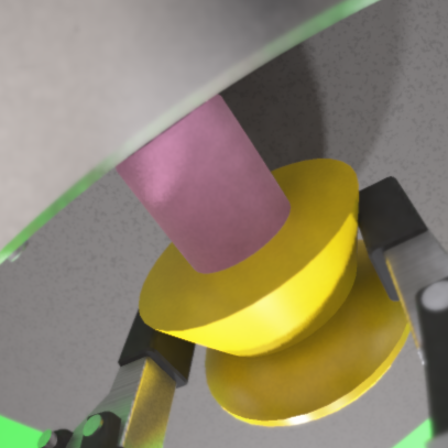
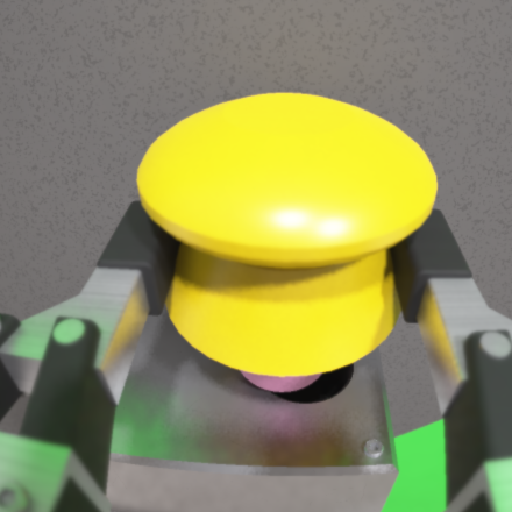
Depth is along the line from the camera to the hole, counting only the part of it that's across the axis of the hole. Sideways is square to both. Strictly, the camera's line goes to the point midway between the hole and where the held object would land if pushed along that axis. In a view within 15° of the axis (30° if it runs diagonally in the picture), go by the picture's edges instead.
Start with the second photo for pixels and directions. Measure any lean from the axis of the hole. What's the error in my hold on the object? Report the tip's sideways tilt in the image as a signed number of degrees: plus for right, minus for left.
-2°
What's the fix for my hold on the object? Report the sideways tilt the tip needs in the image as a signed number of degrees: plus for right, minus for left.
2°
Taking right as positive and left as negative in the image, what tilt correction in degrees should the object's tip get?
2°
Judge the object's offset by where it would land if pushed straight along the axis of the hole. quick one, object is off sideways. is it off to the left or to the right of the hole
to the left
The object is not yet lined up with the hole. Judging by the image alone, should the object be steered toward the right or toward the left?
Toward the right
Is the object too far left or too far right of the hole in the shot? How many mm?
Left, 6.0 mm
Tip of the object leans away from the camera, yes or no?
Yes
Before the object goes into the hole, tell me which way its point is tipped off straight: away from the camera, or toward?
Away
